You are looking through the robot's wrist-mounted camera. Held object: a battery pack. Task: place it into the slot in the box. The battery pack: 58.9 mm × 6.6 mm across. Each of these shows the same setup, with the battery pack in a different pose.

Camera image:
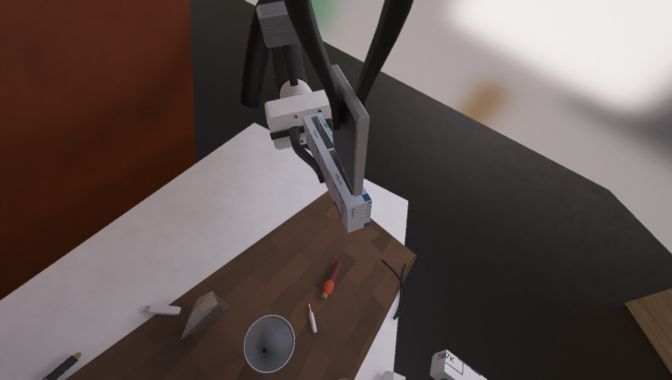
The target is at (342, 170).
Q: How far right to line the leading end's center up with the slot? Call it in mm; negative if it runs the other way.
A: -3.2
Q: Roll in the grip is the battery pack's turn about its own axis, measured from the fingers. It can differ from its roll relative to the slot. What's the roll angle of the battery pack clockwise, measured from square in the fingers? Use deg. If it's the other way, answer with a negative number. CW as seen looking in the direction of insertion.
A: -16.3
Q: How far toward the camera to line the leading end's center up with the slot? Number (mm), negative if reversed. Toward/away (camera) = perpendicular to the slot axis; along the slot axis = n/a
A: -7.3
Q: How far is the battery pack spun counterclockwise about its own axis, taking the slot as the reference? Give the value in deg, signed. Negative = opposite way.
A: -3.4
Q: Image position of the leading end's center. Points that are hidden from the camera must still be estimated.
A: (346, 169)
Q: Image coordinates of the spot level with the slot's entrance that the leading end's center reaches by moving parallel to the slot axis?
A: (346, 176)
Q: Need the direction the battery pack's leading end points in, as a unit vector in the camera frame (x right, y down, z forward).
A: [0.03, 0.58, 0.82]

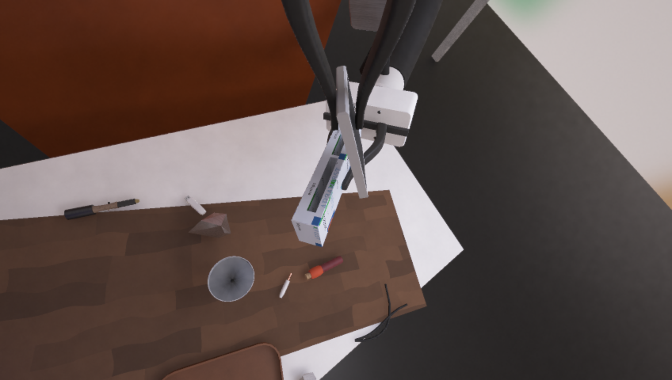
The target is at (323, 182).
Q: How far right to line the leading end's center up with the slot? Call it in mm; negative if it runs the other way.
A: -32.5
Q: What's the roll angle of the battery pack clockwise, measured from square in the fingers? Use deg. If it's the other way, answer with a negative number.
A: 0.5
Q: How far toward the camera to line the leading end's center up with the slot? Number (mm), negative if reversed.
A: 7.7
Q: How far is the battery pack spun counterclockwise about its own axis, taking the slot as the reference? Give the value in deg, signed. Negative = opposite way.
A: 18.1
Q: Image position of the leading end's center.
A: (361, 171)
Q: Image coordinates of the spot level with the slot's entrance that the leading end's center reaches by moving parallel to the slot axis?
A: (361, 174)
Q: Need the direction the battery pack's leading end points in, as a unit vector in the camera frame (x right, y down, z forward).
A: [0.24, 0.62, 0.75]

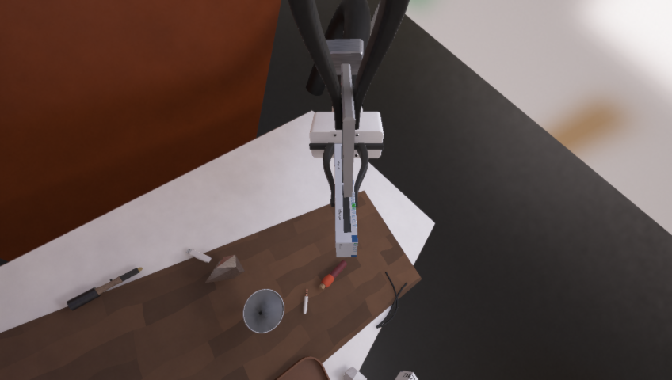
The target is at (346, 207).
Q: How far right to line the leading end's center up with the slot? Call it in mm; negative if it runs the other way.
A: 0.0
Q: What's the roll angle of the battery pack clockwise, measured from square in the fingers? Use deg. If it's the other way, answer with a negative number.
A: 0.0
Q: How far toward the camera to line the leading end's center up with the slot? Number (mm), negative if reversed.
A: 0.0
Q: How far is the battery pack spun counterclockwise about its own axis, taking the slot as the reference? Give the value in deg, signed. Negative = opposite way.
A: 0.0
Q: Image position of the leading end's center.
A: (346, 169)
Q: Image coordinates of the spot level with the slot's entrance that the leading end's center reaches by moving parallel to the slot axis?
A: (346, 207)
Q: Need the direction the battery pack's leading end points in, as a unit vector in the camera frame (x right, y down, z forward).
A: [0.03, 0.58, 0.82]
